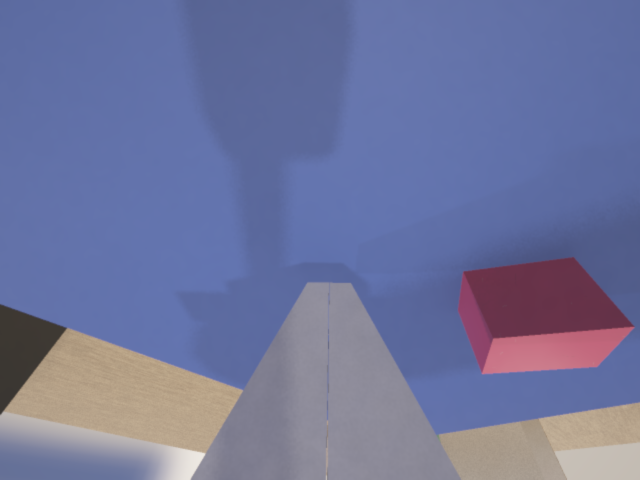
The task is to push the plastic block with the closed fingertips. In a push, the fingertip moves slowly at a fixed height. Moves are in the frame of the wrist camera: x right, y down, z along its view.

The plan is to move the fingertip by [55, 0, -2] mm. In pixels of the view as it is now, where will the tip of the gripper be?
[488, 296]

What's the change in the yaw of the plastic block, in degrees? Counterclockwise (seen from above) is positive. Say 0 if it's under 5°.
-16

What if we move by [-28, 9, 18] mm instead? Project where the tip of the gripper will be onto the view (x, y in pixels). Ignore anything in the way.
[260, 308]
